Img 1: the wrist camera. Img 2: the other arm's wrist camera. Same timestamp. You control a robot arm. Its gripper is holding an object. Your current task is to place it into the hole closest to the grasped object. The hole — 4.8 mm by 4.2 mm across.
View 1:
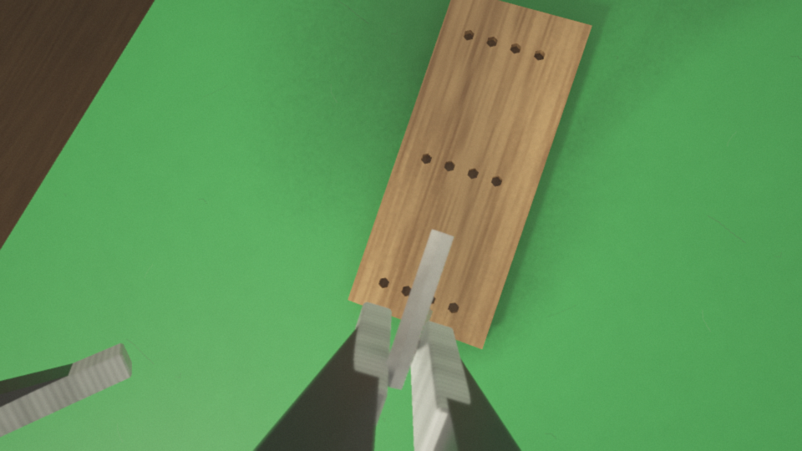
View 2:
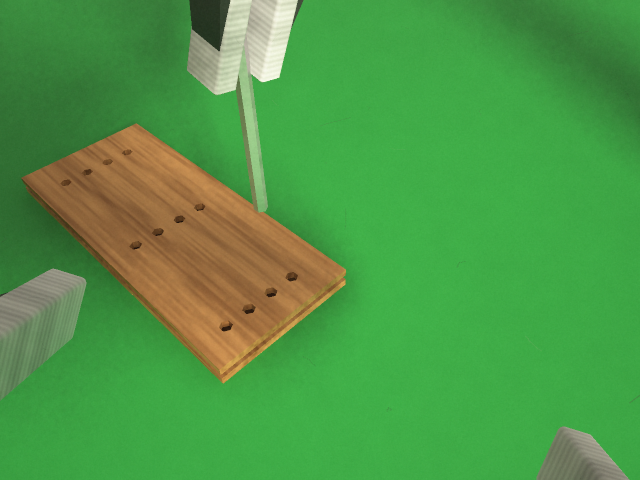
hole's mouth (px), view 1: [429, 299]
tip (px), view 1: [426, 312]
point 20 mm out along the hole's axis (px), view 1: [427, 305]
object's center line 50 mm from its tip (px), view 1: [409, 345]
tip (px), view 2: [261, 208]
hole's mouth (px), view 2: [270, 292]
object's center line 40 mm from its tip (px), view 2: [245, 94]
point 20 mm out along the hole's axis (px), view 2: [266, 253]
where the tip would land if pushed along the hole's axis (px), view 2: [270, 291]
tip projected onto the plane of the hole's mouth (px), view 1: [431, 298]

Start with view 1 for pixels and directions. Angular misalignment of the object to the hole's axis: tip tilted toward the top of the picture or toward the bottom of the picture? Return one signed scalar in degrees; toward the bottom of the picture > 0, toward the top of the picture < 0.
0.4

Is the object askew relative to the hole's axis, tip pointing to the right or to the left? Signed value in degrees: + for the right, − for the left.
1.2
